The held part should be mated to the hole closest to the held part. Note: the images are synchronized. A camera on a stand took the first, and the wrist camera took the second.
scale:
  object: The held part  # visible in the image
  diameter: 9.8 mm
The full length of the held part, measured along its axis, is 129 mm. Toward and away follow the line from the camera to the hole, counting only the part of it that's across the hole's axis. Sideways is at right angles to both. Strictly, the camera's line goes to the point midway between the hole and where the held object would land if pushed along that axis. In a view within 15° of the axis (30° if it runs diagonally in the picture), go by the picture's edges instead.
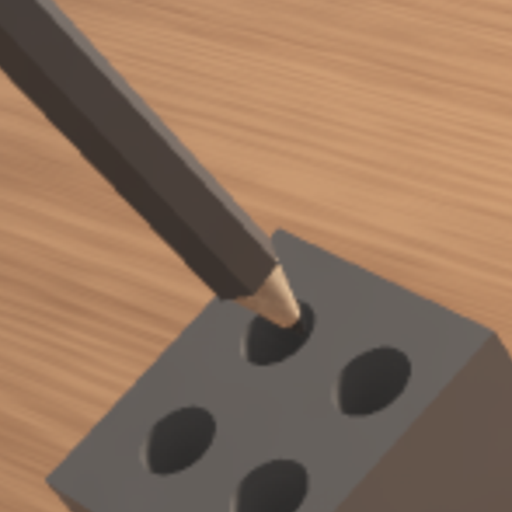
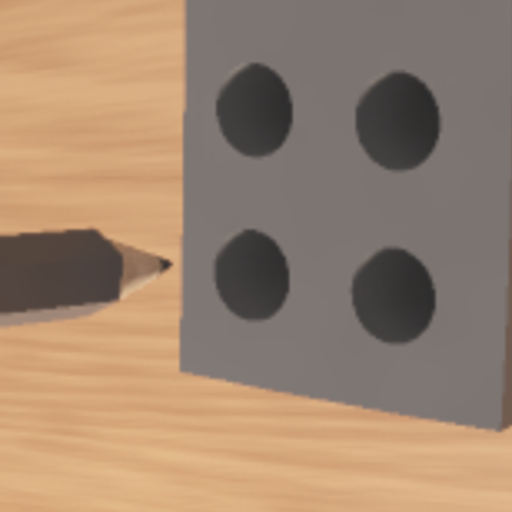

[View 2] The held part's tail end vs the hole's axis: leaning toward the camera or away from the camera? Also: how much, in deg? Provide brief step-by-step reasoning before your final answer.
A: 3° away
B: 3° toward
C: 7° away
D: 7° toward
If it were straight, the held part would be seen about 41° from end-on
It's seen about 38° from end-on
Its tail end leans 41 - 38 = 3° toward the camera, so its leading end points away from the camera
Final answer: B
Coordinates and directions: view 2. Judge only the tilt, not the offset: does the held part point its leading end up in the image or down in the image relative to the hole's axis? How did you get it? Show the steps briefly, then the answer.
Leading end at (169, 264)
20 mm back along its center line: (51, 276)
If it were straight, that would be at (47, 293)
The difference has a component of 15.5 px up in the image
At about 9.37 px/mm, that's 15.5 / 9.37 = 1.7 mm
Its tail end leans asin(1.7 / 20) = 5° that way, so its leading end points down in the image
Final answer: down
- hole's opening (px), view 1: (371, 381)
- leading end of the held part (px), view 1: (303, 332)
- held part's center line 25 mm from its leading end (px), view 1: (194, 215)
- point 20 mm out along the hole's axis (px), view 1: (302, 283)
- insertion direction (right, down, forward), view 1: [0.45, 0.62, 0.65]
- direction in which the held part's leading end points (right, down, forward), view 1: [0.53, 0.55, 0.65]
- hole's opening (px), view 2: (251, 275)
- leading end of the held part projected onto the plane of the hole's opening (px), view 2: (248, 243)
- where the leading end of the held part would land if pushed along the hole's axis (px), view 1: (354, 404)
